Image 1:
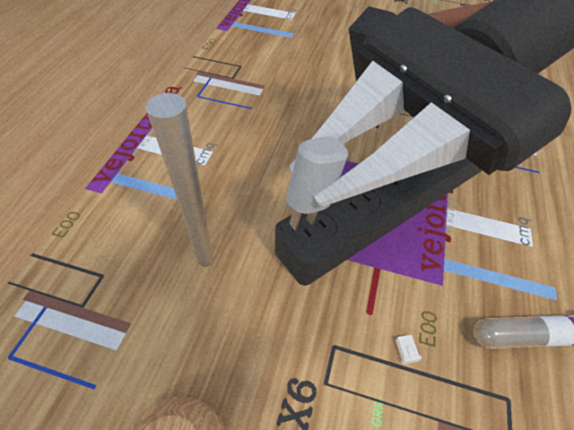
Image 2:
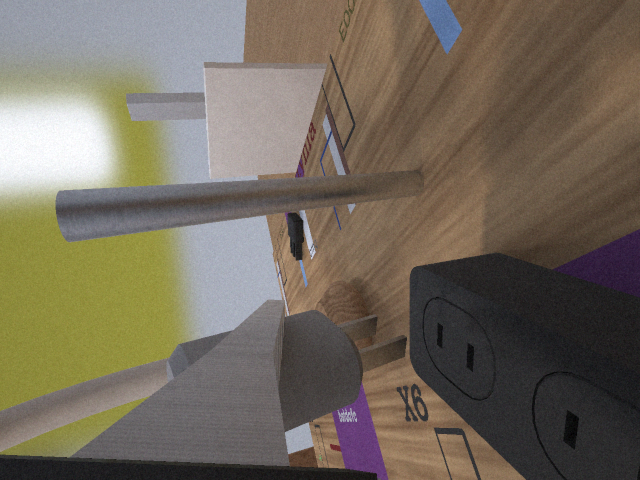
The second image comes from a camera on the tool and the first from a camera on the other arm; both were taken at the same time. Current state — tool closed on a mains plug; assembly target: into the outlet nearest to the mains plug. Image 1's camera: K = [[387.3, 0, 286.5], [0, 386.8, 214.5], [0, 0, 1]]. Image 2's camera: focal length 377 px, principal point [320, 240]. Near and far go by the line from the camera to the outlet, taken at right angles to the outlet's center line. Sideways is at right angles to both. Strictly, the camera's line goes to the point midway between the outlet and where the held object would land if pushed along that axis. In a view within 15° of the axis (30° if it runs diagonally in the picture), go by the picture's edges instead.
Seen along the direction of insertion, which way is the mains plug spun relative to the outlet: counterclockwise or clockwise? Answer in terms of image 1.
It's spun clockwise.
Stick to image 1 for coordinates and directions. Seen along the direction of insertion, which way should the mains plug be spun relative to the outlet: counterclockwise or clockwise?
It should be spun counterclockwise.
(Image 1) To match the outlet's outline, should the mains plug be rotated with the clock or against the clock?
against
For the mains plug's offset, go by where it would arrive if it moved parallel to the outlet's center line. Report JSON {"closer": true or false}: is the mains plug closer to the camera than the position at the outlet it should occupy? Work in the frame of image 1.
{"closer": true}
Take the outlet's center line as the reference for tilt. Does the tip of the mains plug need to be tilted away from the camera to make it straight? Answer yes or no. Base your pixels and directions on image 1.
yes
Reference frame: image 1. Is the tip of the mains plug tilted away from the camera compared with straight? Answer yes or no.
no
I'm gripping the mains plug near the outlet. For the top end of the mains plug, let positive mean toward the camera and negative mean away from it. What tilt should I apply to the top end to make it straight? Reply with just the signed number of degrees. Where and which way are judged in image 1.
10
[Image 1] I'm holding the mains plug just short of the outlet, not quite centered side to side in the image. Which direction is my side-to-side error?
Leftward.
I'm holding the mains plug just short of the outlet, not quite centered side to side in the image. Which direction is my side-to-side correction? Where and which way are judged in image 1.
Rightward.
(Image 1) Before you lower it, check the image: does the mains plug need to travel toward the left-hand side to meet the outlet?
No
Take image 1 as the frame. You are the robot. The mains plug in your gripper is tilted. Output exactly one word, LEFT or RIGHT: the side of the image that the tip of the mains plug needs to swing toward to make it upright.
RIGHT
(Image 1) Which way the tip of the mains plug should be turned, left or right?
It should be turned to the right.
